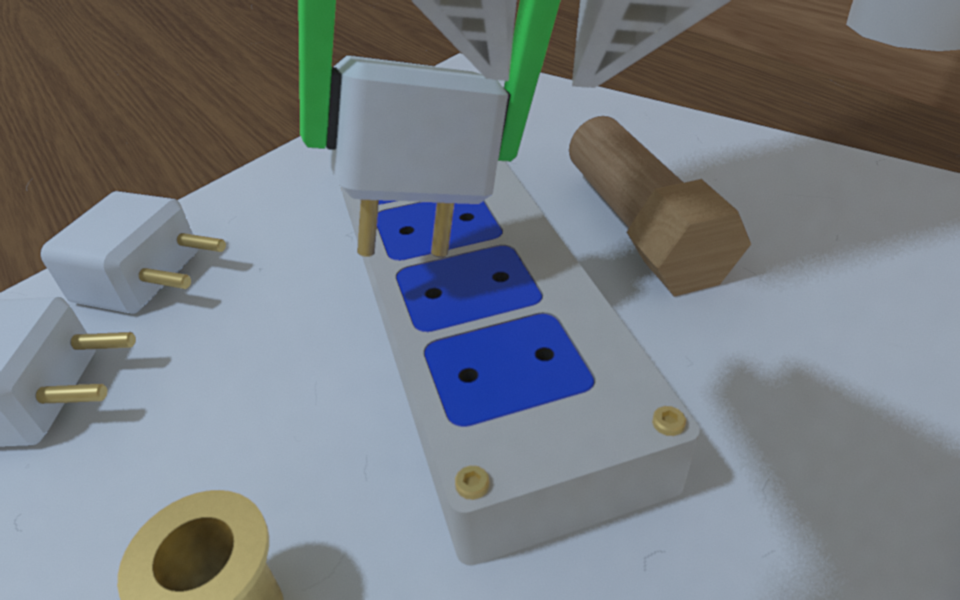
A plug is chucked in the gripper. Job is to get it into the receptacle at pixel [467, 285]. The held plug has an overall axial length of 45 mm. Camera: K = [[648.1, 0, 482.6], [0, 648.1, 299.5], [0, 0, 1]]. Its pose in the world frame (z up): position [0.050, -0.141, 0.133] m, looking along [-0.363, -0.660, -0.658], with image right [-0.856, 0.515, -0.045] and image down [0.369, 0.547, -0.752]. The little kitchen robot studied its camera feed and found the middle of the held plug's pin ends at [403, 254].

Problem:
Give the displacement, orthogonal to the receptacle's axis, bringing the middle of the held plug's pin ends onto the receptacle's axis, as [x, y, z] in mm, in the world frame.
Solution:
[-15.2, 4.3, 0.0]
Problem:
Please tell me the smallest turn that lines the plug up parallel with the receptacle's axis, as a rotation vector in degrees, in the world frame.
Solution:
[-10, 19, 0]
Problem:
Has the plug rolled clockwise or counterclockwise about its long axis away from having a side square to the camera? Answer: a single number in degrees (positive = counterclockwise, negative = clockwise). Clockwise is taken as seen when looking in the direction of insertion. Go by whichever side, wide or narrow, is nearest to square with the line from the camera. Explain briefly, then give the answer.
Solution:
Across its tip, its midline runs from [357, 254] to [446, 255]
Square to the camera, that would run from [356, 250] to [449, 259]
So it's rolled about 16° counterclockwise
Answer: +16
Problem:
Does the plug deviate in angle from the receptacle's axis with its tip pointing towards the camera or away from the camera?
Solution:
Towards
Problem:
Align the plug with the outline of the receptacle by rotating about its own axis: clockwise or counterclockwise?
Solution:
Clockwise
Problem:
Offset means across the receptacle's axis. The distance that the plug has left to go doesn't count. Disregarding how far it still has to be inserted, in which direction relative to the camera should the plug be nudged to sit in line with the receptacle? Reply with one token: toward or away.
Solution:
away
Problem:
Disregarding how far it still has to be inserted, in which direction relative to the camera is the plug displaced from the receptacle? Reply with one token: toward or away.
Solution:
toward
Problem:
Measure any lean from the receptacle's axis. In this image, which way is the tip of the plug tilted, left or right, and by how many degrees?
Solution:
Left, 13 degrees
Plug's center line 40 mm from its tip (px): [419, 89]
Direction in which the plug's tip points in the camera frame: [-0.14, 0.91, 0.39]
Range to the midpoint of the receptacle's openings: 17.5 cm
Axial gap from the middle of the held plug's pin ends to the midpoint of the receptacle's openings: 14.0 mm
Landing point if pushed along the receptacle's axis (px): [409, 296]
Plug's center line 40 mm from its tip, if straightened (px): [379, 103]
